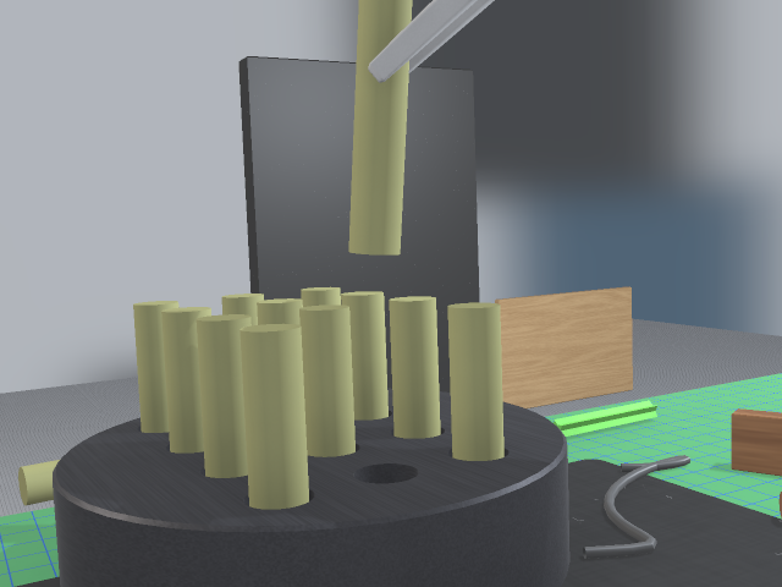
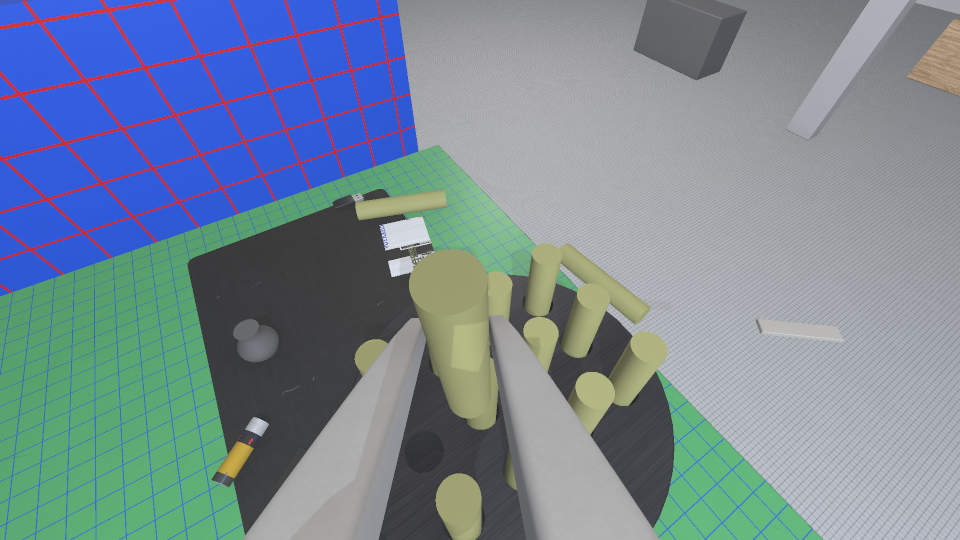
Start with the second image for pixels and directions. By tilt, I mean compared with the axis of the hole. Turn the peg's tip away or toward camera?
toward
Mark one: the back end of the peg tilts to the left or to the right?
left
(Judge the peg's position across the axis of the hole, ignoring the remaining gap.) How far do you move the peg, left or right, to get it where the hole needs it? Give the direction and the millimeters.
32.7 mm left
